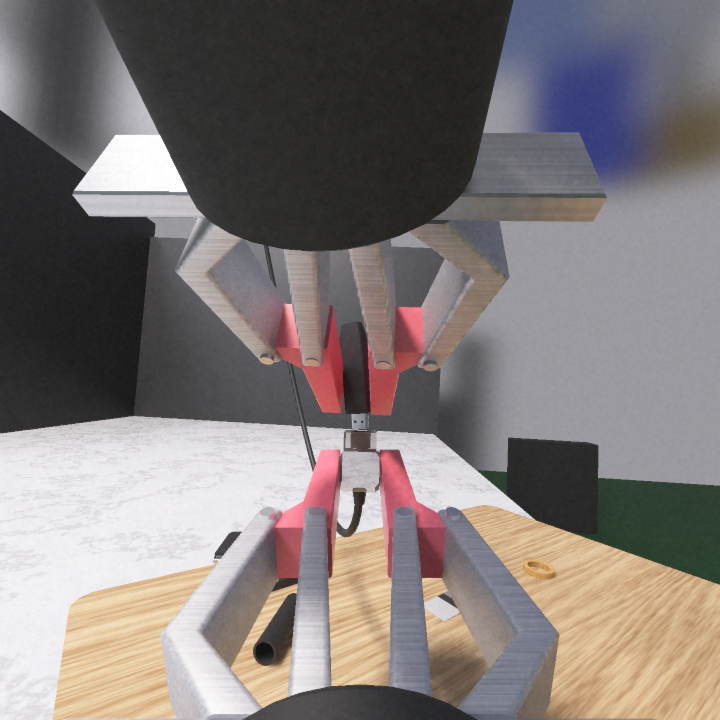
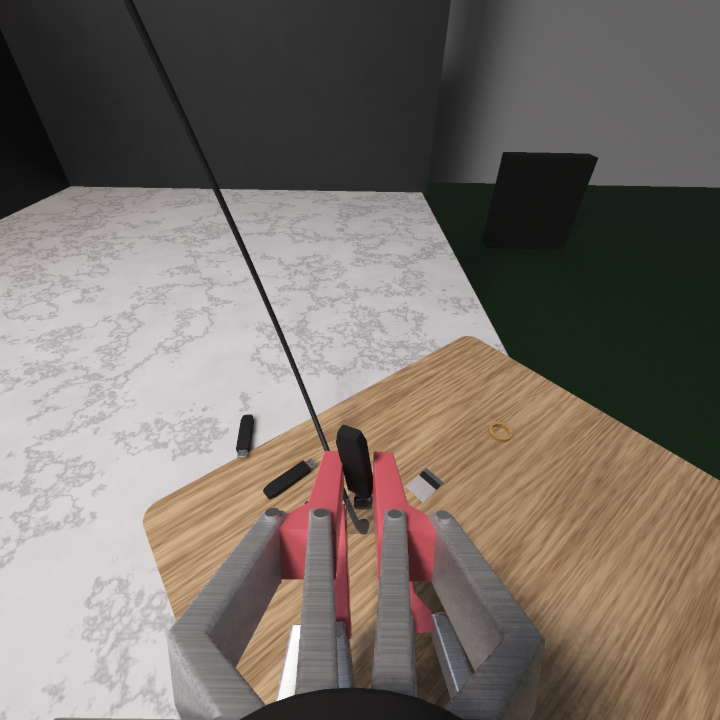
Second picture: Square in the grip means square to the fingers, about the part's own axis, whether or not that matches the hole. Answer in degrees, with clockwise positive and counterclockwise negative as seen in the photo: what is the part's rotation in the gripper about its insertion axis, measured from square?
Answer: +27.3°
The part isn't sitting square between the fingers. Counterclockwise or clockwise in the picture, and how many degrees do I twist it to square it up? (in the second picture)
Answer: Counterclockwise, 27.3°
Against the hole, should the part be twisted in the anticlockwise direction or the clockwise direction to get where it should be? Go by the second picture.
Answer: anticlockwise
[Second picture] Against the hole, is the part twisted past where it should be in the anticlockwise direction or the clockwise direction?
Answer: clockwise
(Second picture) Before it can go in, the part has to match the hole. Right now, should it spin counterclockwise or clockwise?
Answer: counterclockwise
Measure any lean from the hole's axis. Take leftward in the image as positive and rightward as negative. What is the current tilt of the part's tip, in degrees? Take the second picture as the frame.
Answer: -6.3°
